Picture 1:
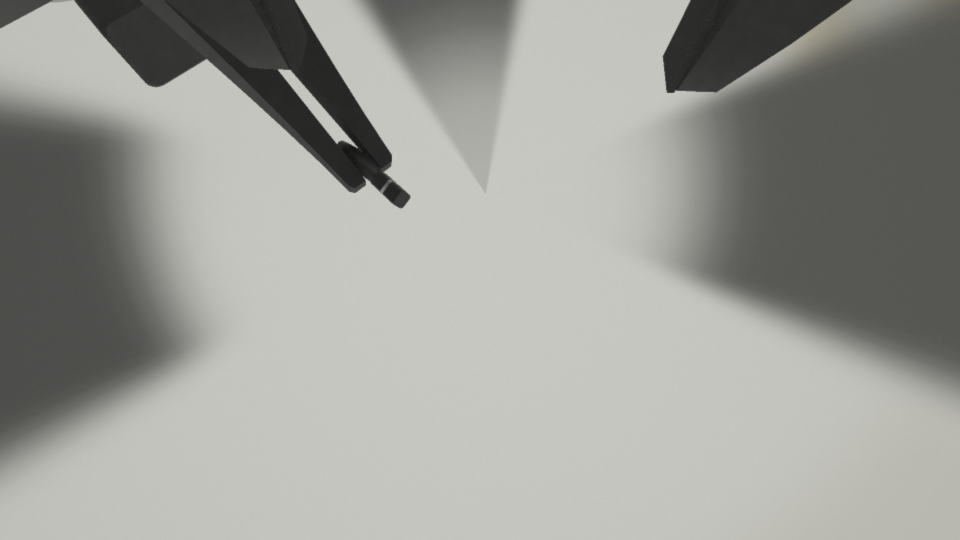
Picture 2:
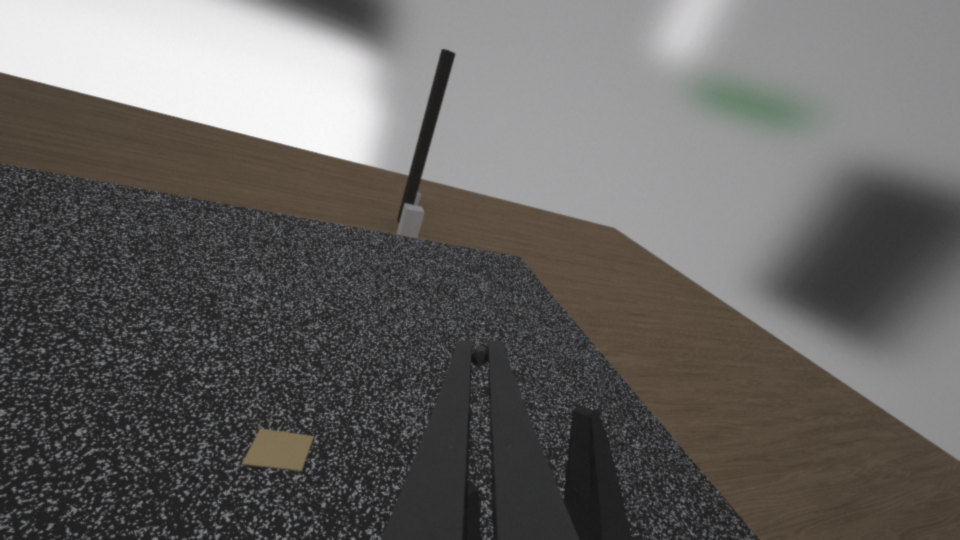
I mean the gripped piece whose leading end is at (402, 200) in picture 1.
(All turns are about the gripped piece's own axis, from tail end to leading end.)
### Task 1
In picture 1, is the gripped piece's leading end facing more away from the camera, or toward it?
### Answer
toward
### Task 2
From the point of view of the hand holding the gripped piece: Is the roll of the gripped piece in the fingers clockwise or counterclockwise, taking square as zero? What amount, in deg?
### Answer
23° clockwise
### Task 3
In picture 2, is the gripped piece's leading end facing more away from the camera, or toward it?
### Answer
away
